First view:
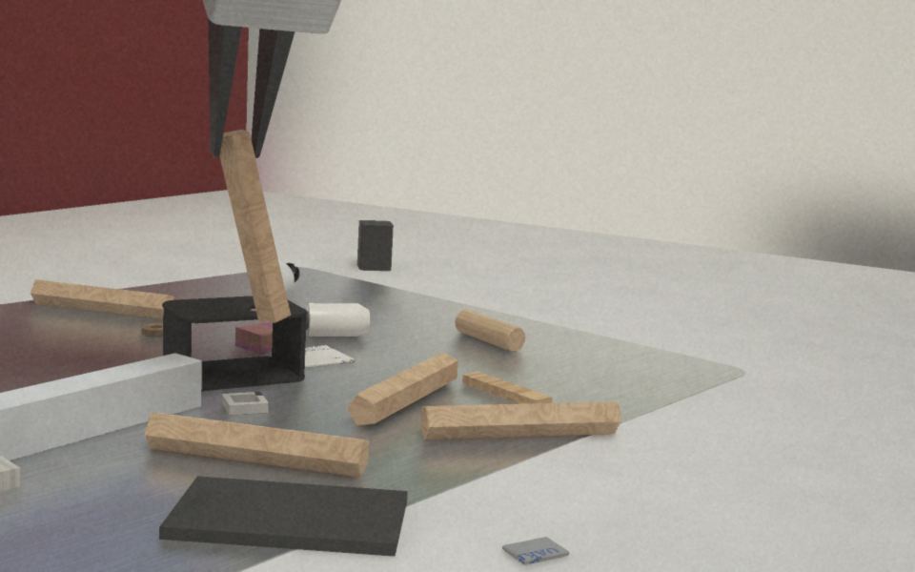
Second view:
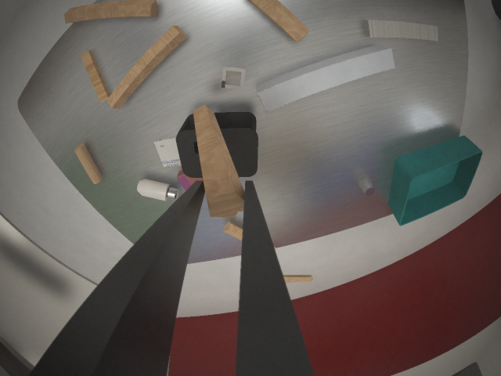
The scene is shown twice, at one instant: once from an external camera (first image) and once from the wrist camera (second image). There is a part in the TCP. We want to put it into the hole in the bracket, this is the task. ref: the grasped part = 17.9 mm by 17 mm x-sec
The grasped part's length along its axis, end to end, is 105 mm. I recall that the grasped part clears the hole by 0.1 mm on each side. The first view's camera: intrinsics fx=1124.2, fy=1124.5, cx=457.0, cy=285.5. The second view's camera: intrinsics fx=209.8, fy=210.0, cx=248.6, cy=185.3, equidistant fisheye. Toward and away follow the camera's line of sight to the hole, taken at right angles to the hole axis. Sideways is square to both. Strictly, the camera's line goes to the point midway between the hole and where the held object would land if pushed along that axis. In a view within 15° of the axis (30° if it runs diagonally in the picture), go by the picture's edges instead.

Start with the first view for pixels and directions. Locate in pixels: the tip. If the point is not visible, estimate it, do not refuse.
(274, 317)

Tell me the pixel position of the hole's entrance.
(262, 308)

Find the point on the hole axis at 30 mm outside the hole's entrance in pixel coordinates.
(263, 258)

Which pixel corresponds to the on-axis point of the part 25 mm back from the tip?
(265, 275)

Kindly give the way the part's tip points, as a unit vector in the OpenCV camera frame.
[0.16, 0.93, 0.32]

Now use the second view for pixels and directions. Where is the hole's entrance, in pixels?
(202, 147)

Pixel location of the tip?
(202, 114)

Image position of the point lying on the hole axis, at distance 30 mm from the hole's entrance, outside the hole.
(196, 167)

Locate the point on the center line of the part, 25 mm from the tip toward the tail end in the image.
(205, 126)

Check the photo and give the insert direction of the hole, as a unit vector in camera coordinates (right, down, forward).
[-0.02, -0.66, 0.75]

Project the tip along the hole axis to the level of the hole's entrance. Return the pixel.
(203, 113)

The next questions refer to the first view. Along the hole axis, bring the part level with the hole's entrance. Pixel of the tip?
(274, 321)

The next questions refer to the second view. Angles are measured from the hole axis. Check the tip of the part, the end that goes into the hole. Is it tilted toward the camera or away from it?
Away from it

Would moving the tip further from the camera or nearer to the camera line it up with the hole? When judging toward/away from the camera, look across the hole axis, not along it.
further

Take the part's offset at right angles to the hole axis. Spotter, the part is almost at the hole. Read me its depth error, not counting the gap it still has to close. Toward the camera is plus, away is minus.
+32 mm

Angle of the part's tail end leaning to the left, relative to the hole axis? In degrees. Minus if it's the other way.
-13.4

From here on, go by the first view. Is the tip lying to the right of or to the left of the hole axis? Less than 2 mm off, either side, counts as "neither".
right

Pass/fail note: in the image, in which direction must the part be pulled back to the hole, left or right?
Left
